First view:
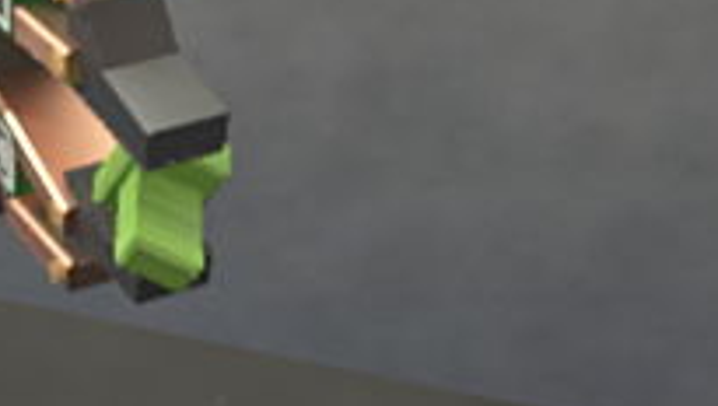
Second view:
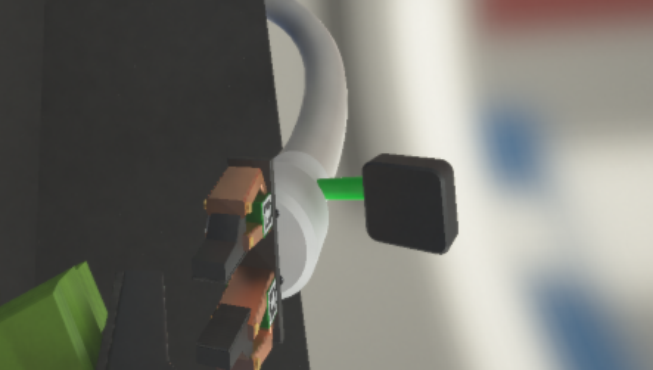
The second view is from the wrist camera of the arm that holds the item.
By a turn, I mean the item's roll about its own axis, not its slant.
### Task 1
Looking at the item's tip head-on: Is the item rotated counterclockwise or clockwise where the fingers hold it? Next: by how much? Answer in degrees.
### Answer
27° clockwise
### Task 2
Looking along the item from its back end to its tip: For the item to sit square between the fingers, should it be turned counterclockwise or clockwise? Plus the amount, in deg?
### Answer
27° clockwise
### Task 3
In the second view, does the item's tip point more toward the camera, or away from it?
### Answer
away
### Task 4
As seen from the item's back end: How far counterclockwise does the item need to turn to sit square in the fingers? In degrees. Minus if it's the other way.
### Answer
-27
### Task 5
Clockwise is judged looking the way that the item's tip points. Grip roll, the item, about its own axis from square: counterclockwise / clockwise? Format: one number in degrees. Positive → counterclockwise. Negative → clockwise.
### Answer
27
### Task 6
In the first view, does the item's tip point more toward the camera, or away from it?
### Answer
toward
